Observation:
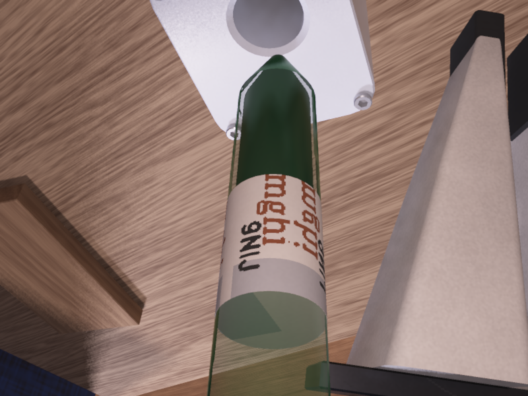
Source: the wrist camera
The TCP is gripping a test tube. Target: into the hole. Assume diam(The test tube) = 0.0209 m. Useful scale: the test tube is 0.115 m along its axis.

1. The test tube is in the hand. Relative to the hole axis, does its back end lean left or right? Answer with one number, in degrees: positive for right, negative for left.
2

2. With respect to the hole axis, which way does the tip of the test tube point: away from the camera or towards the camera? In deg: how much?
Away, 1 deg

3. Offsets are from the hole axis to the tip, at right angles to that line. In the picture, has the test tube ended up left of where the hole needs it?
No

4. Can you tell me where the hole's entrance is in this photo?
[267, 20]

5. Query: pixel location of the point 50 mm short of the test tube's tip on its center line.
[274, 184]

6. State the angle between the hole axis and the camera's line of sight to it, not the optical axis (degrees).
30 deg

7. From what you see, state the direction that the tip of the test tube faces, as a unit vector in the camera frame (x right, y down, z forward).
[0.03, -0.74, 0.68]

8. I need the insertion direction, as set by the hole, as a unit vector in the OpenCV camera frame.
[0.07, -0.75, 0.66]

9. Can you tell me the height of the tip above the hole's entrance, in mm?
22.6 mm

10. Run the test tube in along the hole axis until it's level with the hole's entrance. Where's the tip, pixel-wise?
[281, 21]
